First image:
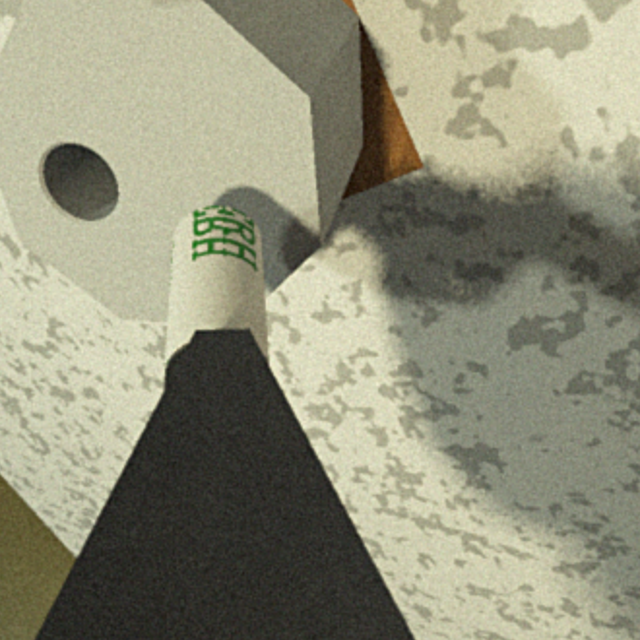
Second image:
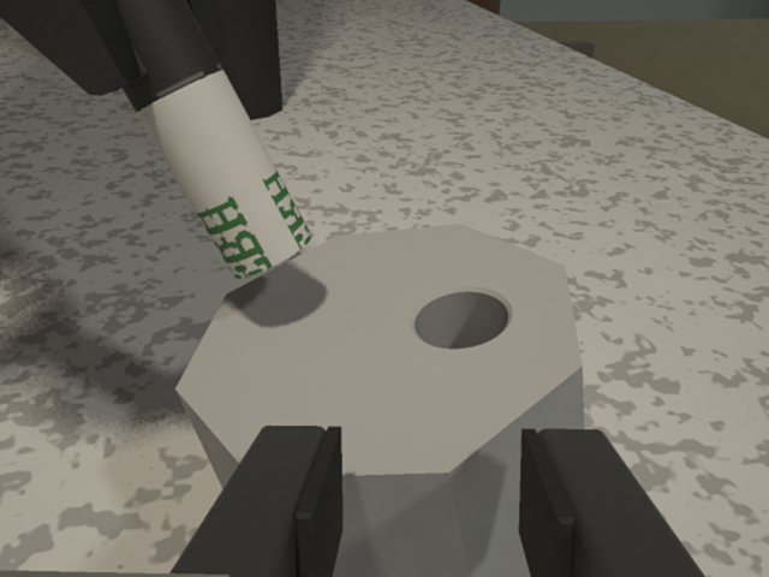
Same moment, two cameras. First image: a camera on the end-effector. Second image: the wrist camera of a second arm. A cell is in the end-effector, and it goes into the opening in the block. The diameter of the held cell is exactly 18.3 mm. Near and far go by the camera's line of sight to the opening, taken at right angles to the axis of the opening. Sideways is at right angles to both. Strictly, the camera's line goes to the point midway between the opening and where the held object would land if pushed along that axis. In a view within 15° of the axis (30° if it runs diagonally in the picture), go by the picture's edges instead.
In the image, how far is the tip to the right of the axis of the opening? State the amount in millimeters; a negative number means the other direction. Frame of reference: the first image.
31

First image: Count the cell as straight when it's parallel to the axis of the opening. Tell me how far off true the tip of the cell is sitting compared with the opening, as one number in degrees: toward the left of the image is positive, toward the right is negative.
18°

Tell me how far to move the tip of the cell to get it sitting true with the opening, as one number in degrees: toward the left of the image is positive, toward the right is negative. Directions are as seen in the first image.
-18°
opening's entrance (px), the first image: (79, 185)
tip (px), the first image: (216, 242)
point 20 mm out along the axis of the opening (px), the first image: (37, 226)
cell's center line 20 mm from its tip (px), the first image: (217, 307)
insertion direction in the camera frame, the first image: [0.31, -0.65, 0.70]
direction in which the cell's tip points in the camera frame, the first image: [0.00, -0.75, 0.66]
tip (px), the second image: (273, 256)
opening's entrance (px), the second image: (460, 315)
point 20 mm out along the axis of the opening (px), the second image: (448, 230)
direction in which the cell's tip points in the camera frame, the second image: [0.42, 0.84, 0.33]
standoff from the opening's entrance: 14 mm
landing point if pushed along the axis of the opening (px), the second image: (291, 310)
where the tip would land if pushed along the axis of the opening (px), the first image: (236, 210)

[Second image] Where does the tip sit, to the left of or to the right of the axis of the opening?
left
